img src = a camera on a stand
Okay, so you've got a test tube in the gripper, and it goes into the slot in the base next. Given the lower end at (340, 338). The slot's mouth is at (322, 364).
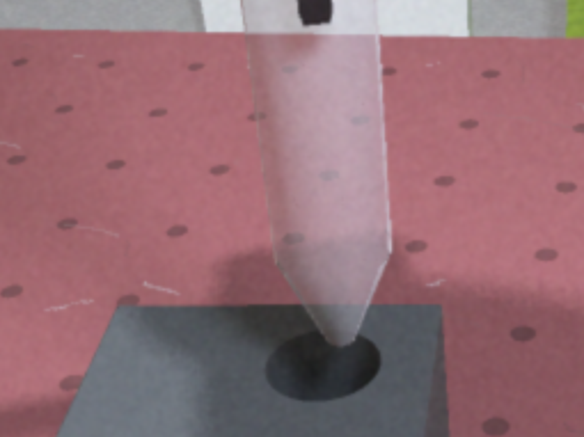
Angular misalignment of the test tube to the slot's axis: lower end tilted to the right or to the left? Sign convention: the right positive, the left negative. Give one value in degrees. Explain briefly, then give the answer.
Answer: Lower end at (340, 338)
50 mm back along its center line: (316, 84)
If it were straight, that would be at (308, 89)
The difference has a component of 8.6 px to the right
At about 6.15 px/mm, that's 8.6 / 6.15 = 1.4 mm
Its top leans asin(1.4 / 50) = 2° that way, so its lower end points to the left
Answer: -2

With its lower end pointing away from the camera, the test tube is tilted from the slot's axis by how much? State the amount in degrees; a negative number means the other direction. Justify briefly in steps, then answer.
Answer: If it were straight, the test tube would be seen about 54° from end-on
It's seen about 56° from end-on
Its top leans 56 - 54 = 2° further from the camera, so its lower end points nearer to the camera
Answer: -2

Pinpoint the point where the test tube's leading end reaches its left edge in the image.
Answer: (327, 339)

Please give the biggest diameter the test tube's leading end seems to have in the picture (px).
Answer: 28

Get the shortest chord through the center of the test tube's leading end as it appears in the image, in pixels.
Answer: 16

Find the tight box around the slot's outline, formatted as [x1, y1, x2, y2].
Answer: [264, 329, 381, 401]

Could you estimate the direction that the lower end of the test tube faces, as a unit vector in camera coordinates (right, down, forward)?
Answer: [0.08, 0.75, 0.65]

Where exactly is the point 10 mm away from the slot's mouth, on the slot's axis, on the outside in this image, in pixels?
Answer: (316, 321)

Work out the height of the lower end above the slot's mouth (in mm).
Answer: 5.1

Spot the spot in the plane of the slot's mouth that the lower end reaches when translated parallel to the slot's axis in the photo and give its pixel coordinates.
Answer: (343, 359)
